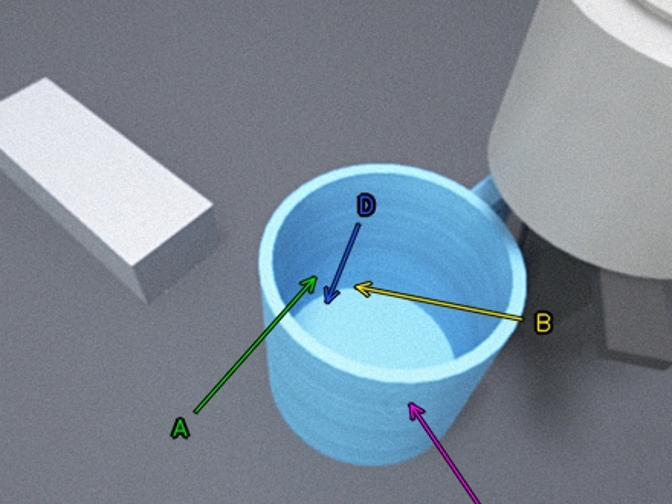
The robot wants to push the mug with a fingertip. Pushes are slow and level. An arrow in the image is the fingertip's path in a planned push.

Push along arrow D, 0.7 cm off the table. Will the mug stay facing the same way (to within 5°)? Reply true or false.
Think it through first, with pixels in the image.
The push goes from (358, 224) to (327, 301).
In the image, it goes mostly down.
The center of mass is at (385, 320). Projected to the push's height, it's at (377, 350).
The push's line passes left of the center of mass.
Pushing down, left of the center of mass, turns it counterclockwise.
Answer: false
